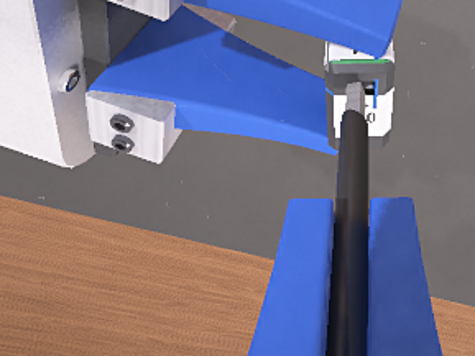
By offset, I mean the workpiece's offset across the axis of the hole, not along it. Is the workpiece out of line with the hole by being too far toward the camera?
Yes

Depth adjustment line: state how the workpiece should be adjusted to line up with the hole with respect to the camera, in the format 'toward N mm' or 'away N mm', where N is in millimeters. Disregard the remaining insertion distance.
away 1.9 mm

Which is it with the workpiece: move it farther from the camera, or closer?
Move it farther from the camera, 1.9 mm.

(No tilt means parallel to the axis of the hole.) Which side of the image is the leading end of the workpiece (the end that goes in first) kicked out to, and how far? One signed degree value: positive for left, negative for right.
-2°

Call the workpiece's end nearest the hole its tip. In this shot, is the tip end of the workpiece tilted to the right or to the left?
It's tilted to the right.

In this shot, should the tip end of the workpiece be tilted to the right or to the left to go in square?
It should be tilted to the left.

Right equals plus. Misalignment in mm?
-2.1 mm

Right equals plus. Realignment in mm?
2.1 mm

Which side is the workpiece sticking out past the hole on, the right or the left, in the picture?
left
